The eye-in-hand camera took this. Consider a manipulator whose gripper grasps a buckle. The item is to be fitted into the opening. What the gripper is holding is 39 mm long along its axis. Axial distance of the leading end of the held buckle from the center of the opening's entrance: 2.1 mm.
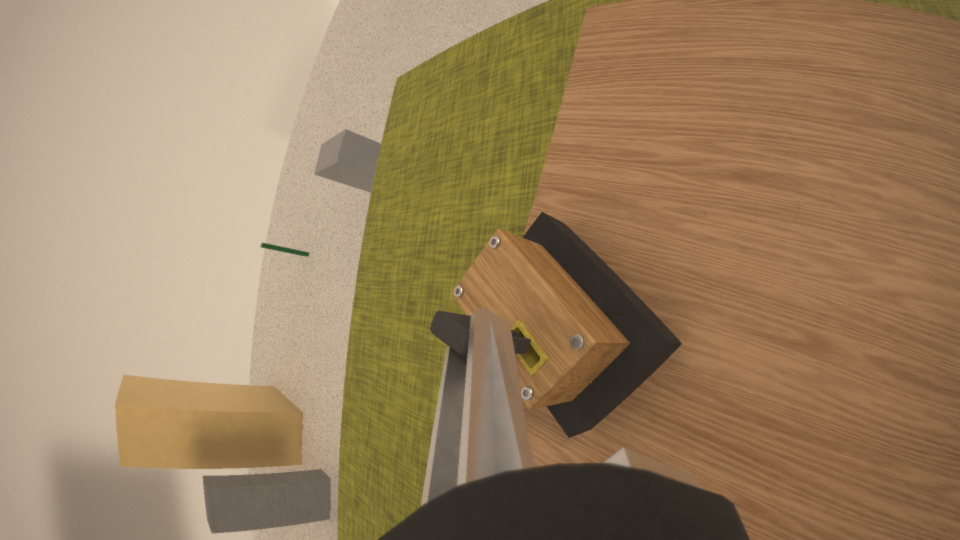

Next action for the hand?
Turn the buckle 23° clockwise, as seen from its rear end. Shift the buckle 3.7 mm toward the bottom of the picture and 3.5 mm toward the viewer. Then guide it straight in.
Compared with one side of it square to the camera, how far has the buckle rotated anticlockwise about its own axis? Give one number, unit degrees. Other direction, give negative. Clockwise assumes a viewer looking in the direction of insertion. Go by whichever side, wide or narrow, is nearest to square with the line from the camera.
-20
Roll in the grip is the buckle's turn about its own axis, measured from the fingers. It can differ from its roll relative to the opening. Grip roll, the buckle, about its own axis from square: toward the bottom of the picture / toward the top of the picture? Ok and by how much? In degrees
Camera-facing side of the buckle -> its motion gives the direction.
up, 23°
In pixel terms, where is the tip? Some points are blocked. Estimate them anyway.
(514, 338)
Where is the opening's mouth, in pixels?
(523, 347)
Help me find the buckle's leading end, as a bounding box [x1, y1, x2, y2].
[499, 324, 531, 354]
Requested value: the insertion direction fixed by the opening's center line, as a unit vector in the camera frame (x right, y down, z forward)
[0.68, 0.16, 0.72]
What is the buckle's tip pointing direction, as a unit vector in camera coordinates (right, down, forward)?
[0.69, 0.18, 0.70]
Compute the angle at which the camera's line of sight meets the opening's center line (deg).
36°
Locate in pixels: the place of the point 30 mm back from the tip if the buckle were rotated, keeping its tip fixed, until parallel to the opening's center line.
(467, 336)
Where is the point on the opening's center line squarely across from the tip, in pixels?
(521, 347)
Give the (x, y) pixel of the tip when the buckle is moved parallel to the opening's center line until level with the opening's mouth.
(517, 339)
